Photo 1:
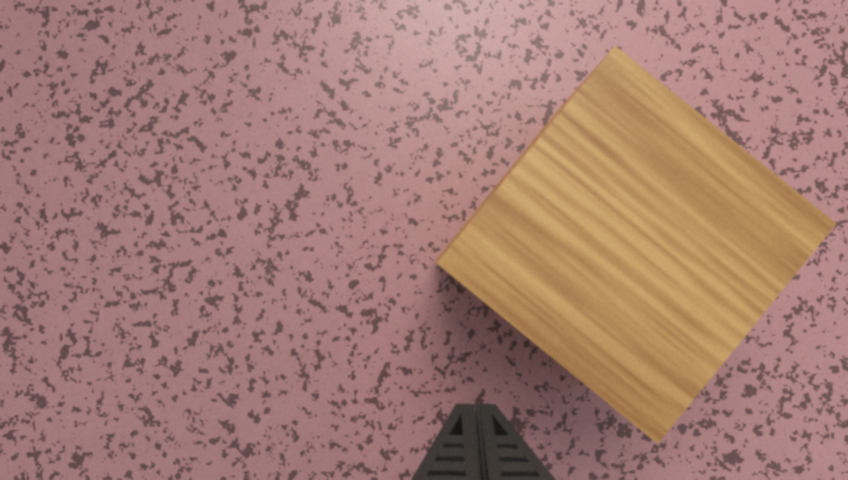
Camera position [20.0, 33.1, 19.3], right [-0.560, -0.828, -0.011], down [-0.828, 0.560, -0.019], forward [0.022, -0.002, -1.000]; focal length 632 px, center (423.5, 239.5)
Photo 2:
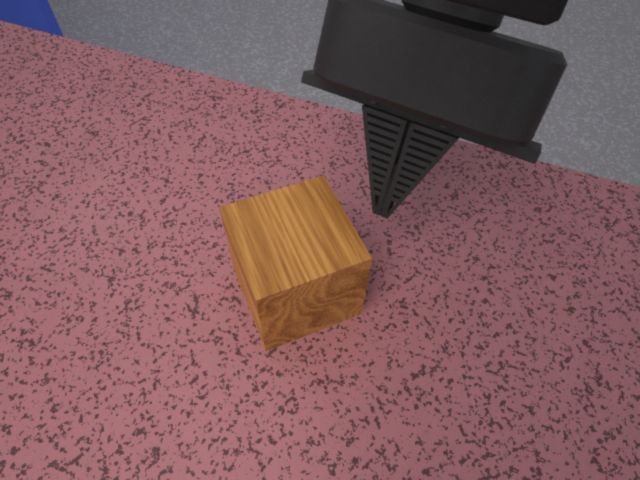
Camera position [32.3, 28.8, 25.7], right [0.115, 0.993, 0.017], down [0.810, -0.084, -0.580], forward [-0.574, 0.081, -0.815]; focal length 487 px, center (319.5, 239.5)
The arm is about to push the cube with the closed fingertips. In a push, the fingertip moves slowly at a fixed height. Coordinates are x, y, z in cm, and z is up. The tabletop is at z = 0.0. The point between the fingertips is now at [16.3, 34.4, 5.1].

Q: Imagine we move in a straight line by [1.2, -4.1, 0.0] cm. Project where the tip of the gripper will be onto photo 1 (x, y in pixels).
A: [597, 273]

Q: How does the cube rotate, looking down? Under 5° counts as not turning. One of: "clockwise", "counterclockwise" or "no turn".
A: no turn
